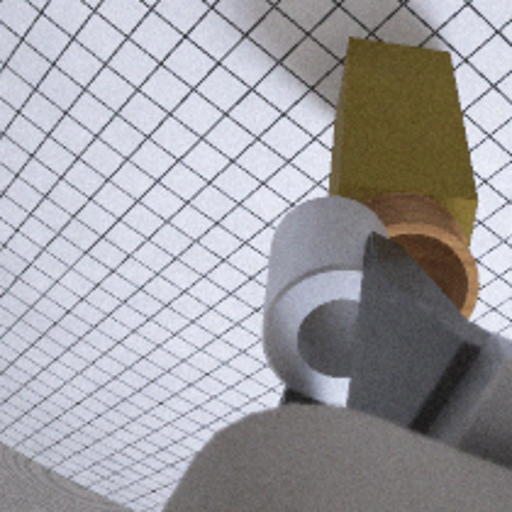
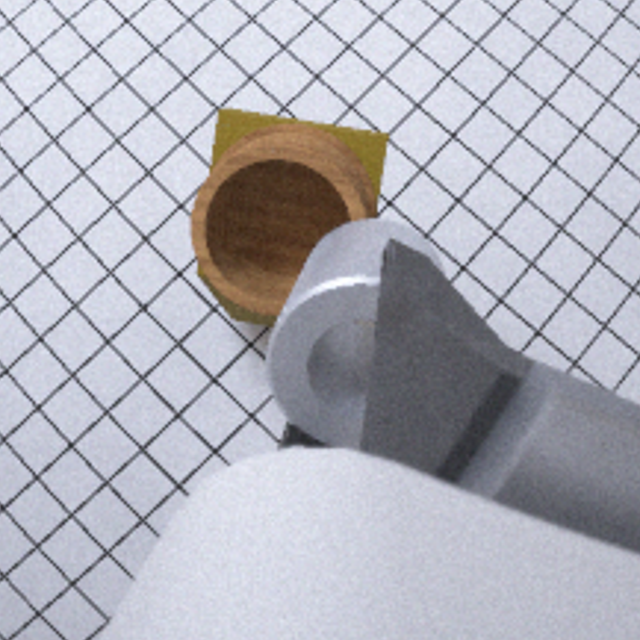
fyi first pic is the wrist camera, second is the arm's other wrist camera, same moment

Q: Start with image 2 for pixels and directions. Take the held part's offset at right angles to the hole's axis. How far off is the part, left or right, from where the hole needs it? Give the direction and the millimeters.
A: 27.3 mm right
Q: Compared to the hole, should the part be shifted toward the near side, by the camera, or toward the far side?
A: Toward the near side, 7.8 mm.
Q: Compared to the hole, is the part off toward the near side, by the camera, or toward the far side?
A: Toward the far side, 7.8 mm.
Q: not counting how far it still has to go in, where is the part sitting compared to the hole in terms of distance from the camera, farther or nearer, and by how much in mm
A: farther, 7.8 mm
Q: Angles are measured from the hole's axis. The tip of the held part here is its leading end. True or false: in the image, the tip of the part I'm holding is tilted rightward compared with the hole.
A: True
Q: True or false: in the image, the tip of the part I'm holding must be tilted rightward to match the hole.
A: False
